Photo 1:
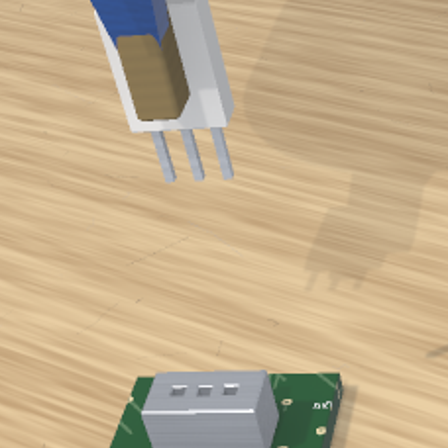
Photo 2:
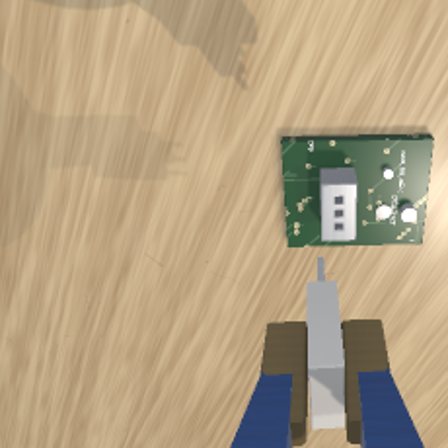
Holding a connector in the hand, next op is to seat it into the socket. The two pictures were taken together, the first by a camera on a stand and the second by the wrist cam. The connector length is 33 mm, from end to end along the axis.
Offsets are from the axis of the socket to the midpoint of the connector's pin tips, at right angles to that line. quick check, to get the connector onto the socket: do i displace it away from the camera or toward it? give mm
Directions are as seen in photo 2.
away from the camera, 8 mm

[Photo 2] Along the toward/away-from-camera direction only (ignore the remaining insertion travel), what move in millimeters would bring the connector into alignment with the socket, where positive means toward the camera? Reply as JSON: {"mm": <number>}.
{"mm": -8}

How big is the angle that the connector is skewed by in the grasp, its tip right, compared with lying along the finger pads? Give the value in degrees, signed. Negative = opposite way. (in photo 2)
-2

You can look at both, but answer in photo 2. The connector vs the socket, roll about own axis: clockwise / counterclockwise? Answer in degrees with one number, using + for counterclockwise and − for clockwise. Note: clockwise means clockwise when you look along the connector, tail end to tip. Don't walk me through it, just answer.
1

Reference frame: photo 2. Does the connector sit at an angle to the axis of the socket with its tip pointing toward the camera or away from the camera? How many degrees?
0°

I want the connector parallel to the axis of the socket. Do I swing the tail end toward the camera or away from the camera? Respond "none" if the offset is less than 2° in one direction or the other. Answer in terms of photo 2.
none
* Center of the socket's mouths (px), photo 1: [203, 390]
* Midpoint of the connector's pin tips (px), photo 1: [199, 178]
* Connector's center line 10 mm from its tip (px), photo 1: [185, 127]
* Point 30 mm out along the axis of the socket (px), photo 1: [163, 261]
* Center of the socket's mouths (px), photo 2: [338, 213]
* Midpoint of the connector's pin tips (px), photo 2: [321, 276]
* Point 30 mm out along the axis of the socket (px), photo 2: [344, 270]
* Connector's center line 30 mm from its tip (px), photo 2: [326, 384]
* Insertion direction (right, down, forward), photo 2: [-0.04, -0.47, 0.88]
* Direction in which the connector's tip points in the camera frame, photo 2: [-0.05, -0.47, 0.88]
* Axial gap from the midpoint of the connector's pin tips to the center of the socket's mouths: 42 mm
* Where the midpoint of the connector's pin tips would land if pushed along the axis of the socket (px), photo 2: [318, 192]
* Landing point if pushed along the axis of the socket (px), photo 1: [252, 366]

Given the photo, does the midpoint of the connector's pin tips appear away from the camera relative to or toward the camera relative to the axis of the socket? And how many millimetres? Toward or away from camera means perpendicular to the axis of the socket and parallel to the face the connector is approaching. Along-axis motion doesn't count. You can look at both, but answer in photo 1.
Away, 3 mm

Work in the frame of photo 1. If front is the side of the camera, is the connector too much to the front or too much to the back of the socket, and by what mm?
Too much to the back, 3 mm.
